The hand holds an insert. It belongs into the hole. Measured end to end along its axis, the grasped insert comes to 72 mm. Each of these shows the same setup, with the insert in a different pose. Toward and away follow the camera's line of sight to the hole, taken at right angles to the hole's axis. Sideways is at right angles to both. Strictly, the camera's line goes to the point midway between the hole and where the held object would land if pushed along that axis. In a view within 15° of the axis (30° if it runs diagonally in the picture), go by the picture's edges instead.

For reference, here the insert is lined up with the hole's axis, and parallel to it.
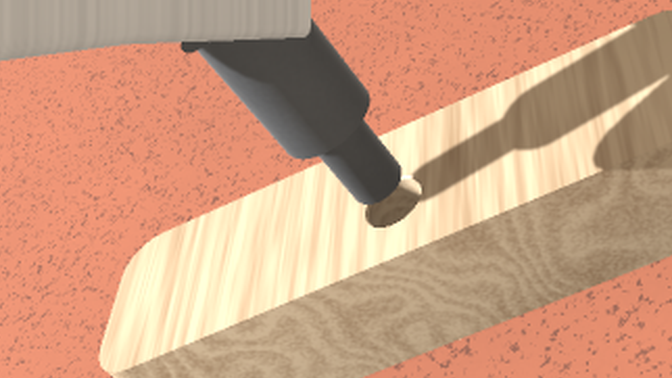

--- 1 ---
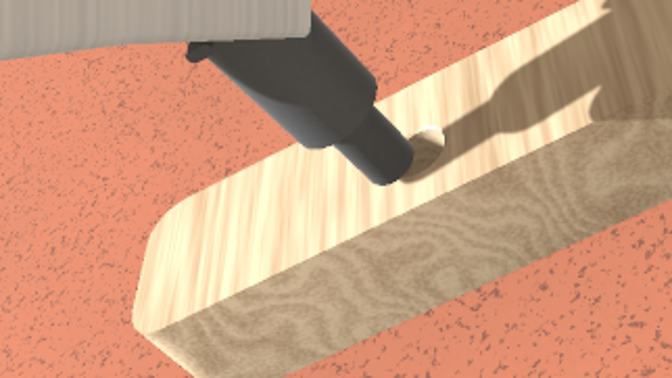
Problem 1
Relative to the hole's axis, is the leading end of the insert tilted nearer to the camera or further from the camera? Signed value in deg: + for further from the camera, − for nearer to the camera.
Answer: 2

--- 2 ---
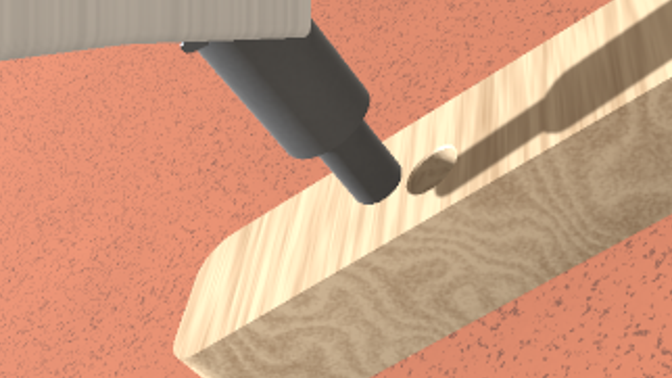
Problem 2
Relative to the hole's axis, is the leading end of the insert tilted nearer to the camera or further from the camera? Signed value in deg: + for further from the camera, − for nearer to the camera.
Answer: 9

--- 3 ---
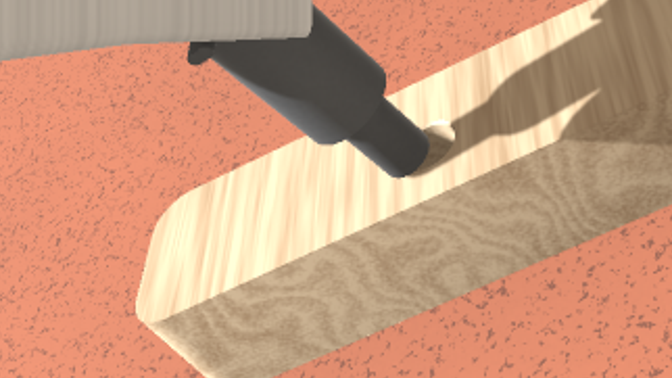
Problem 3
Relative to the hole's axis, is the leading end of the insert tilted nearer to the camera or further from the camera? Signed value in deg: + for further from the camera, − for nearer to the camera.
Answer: 1

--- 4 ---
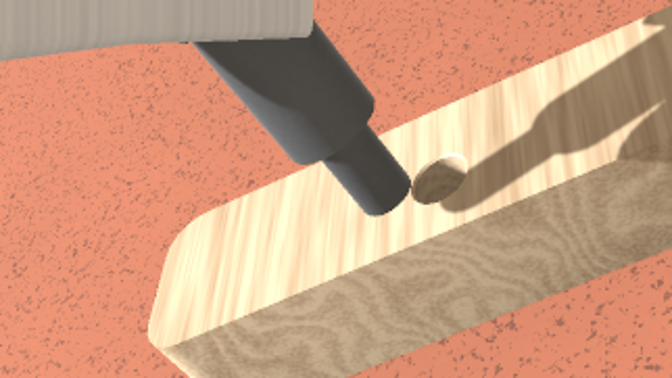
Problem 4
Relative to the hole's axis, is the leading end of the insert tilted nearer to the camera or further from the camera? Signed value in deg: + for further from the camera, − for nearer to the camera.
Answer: -6

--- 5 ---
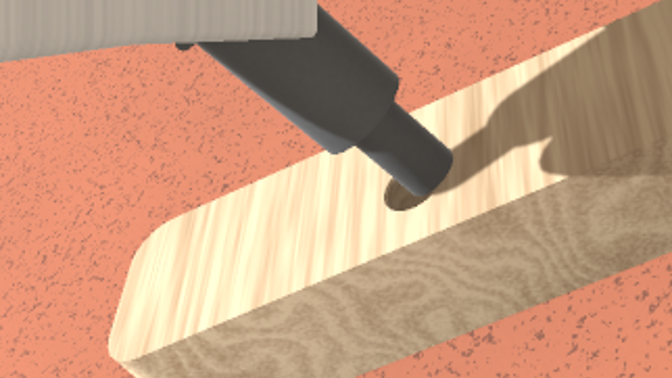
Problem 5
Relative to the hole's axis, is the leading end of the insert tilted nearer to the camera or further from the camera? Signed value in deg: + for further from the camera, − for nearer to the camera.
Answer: -11
